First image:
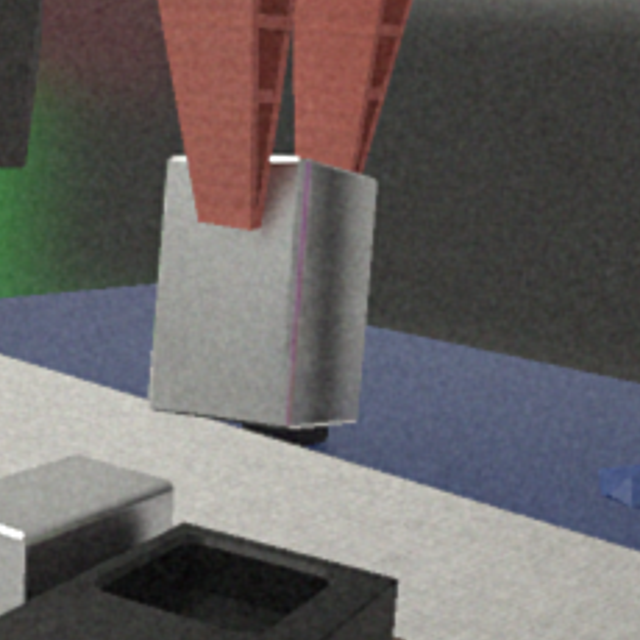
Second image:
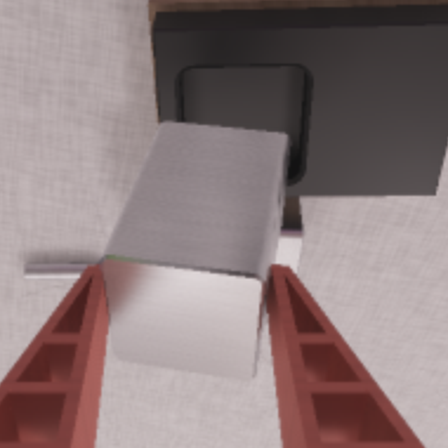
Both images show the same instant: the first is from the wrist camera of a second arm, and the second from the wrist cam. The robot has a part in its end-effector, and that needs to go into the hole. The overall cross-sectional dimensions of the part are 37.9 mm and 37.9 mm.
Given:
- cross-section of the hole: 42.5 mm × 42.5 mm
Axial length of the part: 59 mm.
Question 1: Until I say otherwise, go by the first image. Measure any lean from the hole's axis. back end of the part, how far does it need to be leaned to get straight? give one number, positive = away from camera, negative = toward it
-9°
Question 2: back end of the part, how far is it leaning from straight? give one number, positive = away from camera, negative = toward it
+9°
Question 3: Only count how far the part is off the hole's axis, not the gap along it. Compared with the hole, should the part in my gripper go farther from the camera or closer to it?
It should go closer to the camera.
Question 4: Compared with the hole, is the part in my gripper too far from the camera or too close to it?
It's too far from the camera.
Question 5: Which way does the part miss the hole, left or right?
right
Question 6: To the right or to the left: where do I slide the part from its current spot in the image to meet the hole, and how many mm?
To the left, 5.9 mm
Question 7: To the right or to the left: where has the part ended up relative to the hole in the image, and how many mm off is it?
To the right, 5.9 mm
